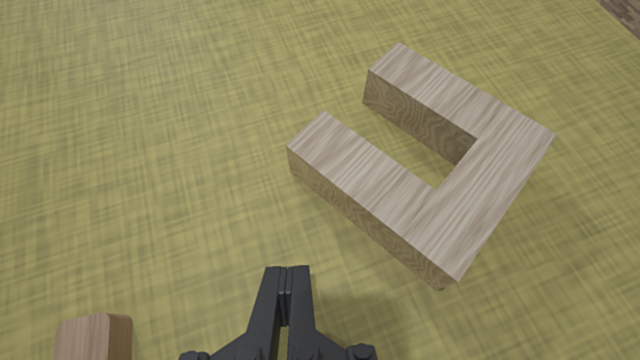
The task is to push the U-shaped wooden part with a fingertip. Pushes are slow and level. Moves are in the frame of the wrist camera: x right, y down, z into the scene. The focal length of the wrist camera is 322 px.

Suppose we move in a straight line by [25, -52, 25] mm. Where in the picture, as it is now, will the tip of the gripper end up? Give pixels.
[346, 154]

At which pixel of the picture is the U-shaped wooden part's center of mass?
[423, 160]

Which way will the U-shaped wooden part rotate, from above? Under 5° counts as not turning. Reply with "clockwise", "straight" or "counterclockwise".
clockwise

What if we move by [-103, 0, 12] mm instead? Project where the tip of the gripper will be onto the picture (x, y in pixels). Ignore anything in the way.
[49, 273]

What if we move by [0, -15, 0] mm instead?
[288, 244]
